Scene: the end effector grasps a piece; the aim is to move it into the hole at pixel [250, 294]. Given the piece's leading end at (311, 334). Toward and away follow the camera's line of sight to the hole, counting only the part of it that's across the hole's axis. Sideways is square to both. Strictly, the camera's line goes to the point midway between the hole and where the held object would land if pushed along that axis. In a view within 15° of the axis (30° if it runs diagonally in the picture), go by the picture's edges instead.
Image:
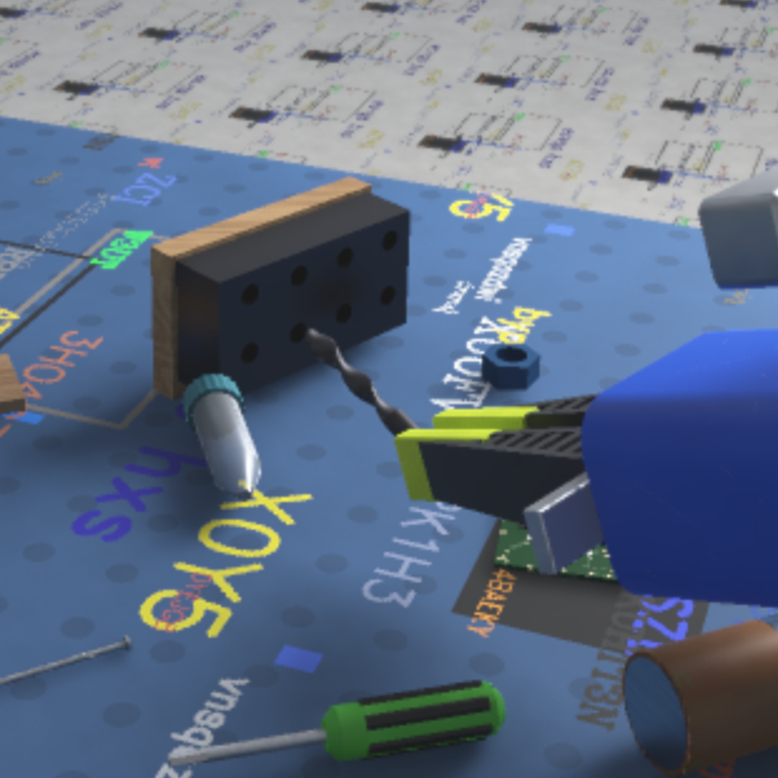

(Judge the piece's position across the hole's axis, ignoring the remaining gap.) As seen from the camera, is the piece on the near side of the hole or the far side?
near
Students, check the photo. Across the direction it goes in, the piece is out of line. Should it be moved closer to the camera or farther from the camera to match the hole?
Farther
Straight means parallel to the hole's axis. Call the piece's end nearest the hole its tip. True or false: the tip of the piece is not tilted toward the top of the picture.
False
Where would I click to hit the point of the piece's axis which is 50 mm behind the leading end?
(404, 429)
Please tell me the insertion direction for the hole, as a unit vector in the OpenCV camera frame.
[-0.68, -0.28, 0.67]
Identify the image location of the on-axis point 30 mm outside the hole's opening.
(307, 324)
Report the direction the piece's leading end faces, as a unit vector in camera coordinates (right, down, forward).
[-0.59, -0.54, 0.59]
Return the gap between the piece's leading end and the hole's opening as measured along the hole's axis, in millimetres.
43.6 mm
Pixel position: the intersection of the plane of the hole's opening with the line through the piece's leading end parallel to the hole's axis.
(227, 290)
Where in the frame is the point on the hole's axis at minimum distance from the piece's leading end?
(334, 338)
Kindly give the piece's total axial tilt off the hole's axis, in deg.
16 degrees
